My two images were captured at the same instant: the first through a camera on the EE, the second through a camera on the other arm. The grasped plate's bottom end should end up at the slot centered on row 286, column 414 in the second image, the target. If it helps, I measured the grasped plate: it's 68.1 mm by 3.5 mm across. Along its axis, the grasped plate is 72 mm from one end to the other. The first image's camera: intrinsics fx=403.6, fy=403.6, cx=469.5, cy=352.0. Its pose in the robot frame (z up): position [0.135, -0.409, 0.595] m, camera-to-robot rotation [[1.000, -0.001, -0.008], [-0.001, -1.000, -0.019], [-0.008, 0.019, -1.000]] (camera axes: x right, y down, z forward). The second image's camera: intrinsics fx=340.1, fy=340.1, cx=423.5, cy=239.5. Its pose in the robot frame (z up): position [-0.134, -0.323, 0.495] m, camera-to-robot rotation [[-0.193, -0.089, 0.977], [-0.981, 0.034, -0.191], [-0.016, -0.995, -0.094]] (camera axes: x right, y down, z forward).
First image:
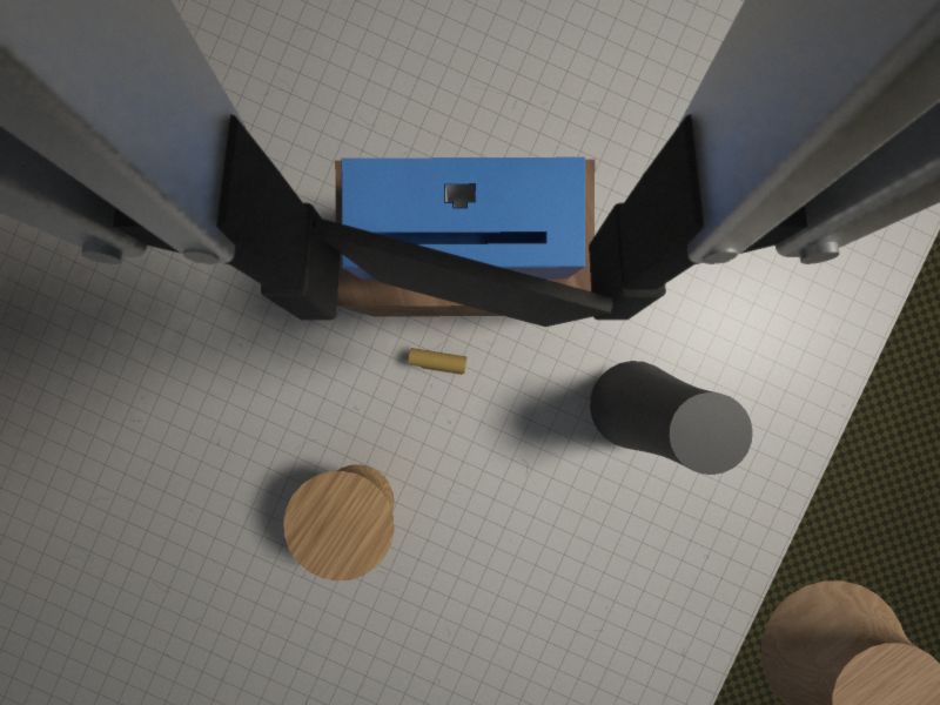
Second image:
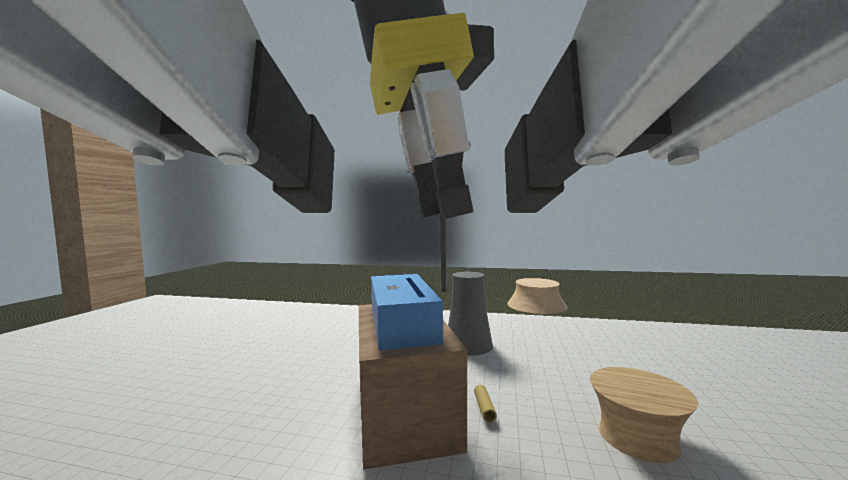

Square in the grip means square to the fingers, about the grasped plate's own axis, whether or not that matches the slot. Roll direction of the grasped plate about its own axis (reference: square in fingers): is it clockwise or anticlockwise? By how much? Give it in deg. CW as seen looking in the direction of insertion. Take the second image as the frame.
15° clockwise
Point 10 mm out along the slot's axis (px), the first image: (459, 230)
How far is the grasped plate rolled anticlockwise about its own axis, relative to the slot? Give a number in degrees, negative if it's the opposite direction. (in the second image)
-15
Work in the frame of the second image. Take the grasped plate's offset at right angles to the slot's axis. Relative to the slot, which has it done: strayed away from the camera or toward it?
away
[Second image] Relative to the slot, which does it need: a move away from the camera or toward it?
toward
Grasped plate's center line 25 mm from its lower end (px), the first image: (464, 292)
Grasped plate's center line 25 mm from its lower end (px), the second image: (443, 252)
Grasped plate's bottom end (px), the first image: (464, 300)
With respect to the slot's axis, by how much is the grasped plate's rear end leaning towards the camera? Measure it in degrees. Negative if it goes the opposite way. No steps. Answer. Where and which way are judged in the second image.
-1
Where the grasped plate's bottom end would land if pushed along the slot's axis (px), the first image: (464, 301)
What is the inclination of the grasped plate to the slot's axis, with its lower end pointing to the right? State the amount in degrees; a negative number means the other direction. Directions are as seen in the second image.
0
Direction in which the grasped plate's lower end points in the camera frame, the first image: [-0.02, -0.02, 1.00]
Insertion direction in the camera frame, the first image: [0.01, -0.02, 1.00]
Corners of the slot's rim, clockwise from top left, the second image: (405, 277), (410, 277), (425, 297), (419, 297)
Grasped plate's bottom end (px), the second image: (444, 282)
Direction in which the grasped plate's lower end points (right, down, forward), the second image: [0.02, 1.00, 0.07]
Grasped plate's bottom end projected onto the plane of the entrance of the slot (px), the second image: (444, 284)
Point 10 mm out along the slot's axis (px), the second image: (414, 273)
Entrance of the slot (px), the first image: (460, 238)
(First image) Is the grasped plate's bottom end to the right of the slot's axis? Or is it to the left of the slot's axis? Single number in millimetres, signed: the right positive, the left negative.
2
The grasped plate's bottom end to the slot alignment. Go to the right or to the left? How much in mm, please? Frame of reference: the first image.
2 mm left
